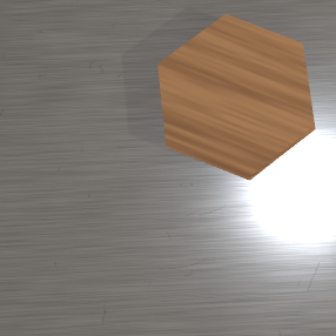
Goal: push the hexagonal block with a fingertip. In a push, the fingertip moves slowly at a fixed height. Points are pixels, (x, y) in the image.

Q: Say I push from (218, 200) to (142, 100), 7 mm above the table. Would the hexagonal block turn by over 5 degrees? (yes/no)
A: yes
